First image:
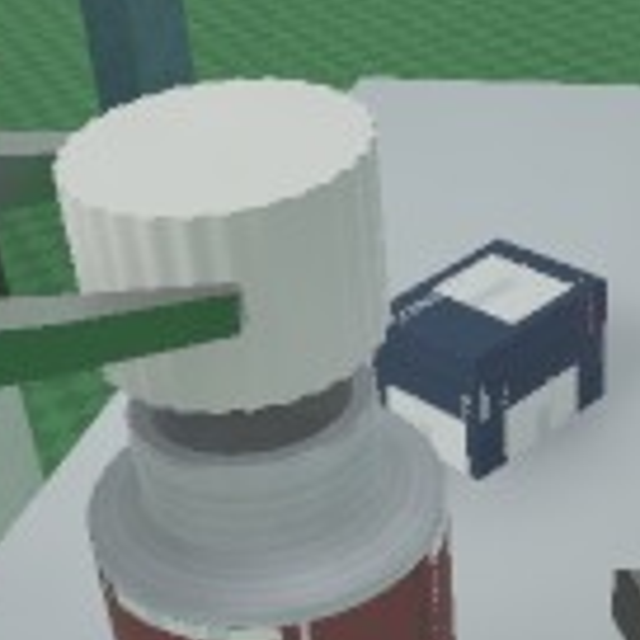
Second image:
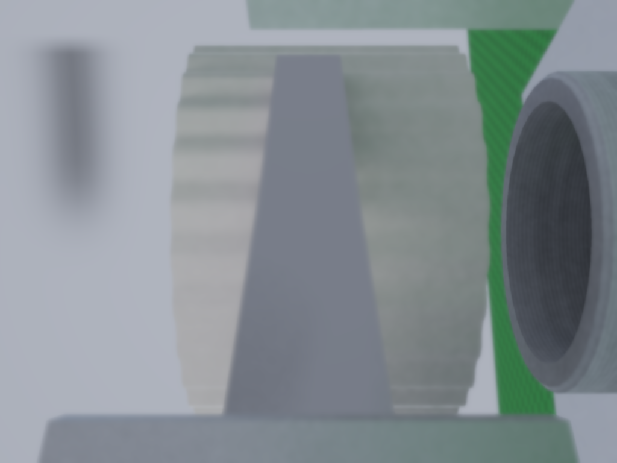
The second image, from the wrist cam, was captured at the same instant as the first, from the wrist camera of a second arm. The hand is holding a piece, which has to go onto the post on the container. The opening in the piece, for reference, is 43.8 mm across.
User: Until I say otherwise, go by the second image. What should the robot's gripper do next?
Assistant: It's lined up and straight, so guide it straight on.
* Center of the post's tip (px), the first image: x=250, y=392
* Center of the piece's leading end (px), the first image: x=241, y=327
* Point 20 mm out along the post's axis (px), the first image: x=234, y=287
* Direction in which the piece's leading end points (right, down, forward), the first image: [0.12, 0.81, 0.57]
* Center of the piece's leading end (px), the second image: x=444, y=230
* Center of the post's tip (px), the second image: x=541, y=232
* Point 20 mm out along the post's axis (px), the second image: x=390, y=232
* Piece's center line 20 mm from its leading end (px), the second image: x=294, y=230
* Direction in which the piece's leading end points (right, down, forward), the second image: [1.00, 0.00, 0.00]
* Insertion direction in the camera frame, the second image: [1.00, 0.00, 0.00]
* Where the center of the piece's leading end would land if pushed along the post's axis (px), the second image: x=541, y=230
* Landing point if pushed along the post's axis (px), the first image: x=251, y=392
